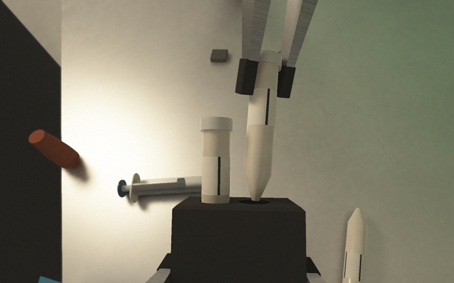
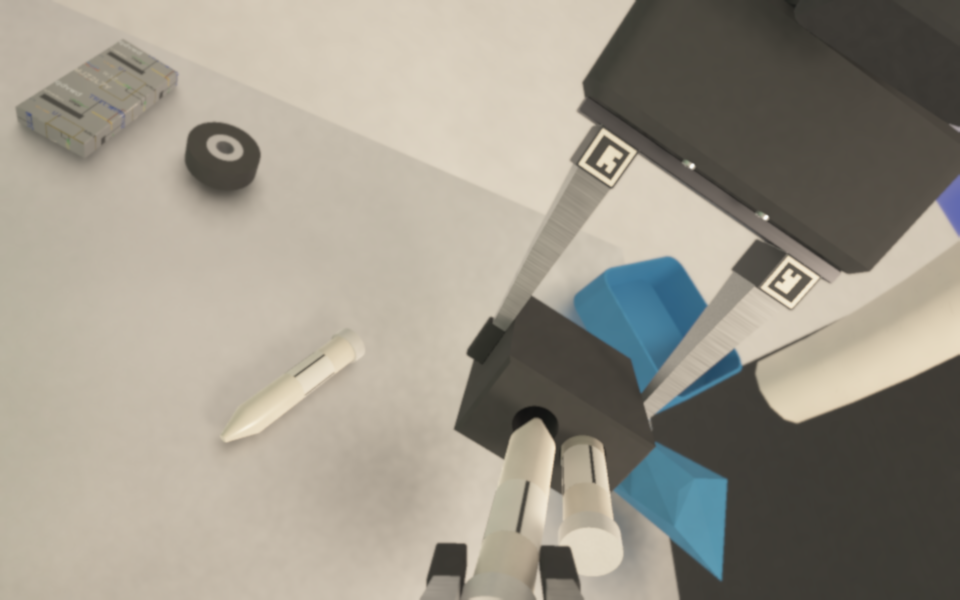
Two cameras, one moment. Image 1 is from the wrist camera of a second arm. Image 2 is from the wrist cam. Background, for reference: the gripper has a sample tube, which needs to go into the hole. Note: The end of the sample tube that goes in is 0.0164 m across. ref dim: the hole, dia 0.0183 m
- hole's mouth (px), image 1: (254, 201)
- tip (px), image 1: (255, 200)
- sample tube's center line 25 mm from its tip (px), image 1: (258, 157)
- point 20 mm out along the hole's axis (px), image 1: (254, 167)
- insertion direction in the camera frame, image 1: [-0.01, 1.00, -0.09]
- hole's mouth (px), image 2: (535, 425)
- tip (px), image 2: (536, 422)
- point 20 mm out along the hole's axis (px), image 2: (533, 458)
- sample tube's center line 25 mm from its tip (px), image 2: (528, 463)
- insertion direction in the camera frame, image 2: [0.12, -0.36, 0.92]
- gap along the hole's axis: 1.0 mm
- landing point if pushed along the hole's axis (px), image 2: (536, 421)
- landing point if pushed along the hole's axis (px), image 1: (255, 202)

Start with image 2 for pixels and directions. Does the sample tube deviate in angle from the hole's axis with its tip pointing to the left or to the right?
right

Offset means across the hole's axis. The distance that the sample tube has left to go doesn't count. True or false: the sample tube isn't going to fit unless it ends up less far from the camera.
False

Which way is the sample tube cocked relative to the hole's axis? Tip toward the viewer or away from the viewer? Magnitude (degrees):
0 degrees

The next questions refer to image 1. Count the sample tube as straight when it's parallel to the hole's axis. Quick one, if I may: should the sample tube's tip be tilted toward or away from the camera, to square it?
Away

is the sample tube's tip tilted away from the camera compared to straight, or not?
no

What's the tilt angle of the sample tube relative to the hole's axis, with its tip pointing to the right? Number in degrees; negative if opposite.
-4

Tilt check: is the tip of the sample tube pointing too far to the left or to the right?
left
